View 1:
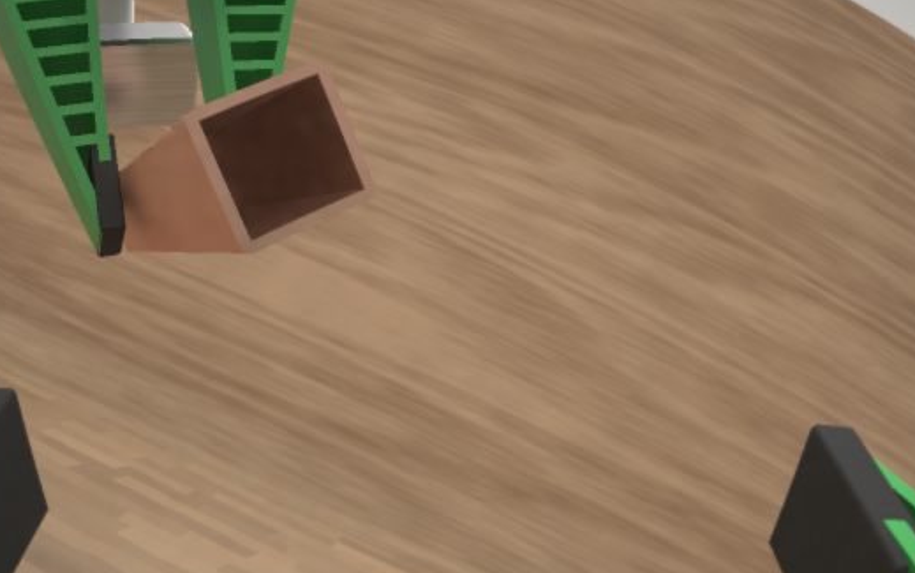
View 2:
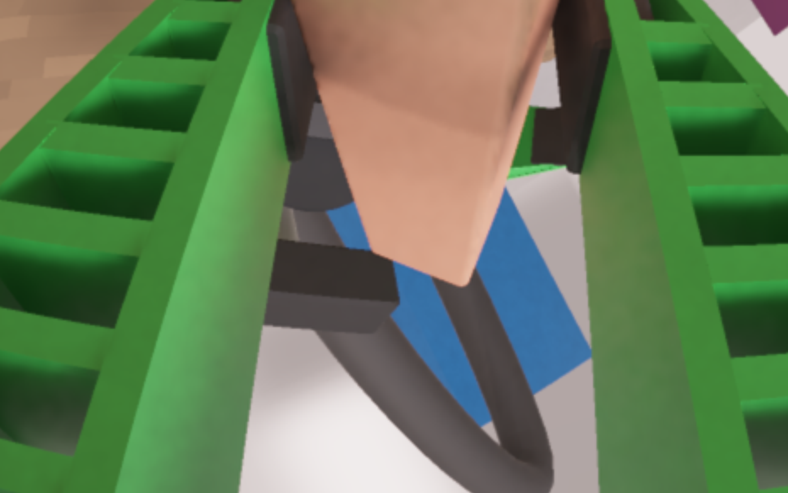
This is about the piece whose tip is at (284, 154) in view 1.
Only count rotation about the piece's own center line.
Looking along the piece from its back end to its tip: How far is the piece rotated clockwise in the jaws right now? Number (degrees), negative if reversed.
19
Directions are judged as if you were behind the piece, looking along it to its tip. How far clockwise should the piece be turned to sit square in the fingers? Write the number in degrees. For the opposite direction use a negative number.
-19
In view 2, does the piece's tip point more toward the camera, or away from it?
away
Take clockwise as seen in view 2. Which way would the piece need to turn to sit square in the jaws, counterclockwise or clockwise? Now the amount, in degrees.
counterclockwise, 19°
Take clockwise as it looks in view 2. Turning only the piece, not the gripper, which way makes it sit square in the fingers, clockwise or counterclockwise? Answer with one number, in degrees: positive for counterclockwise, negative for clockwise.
19
